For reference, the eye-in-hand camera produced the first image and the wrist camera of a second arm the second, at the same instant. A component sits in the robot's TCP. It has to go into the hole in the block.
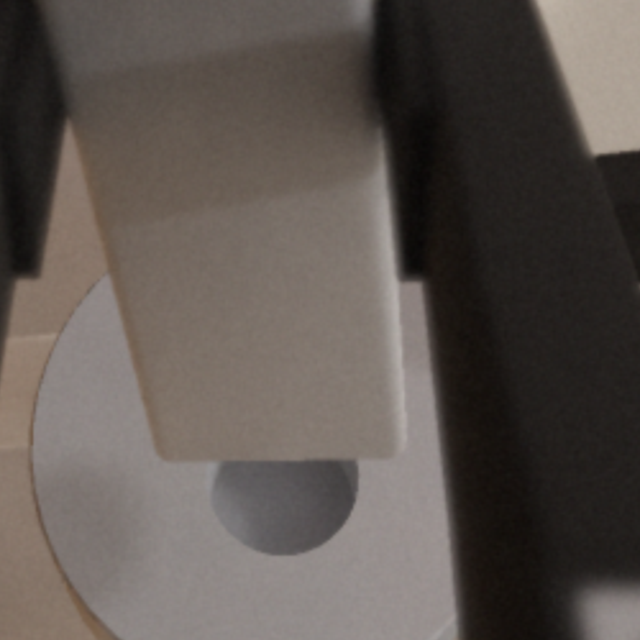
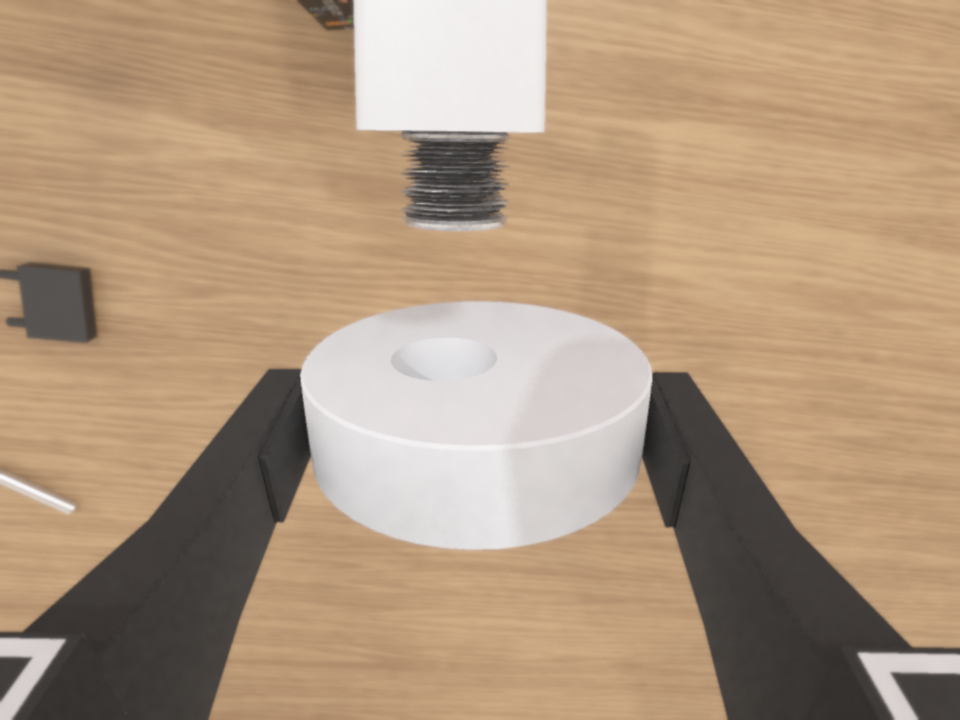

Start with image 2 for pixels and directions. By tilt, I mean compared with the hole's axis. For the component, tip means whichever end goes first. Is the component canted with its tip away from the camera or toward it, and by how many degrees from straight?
Tip toward the camera, 3°

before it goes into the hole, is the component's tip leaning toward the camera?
yes

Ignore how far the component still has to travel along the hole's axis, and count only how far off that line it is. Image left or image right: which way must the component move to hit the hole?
Image left

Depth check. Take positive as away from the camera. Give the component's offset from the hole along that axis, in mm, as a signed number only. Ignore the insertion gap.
-0.7

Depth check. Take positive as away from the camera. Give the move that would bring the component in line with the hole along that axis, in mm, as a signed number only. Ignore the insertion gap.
+0.7
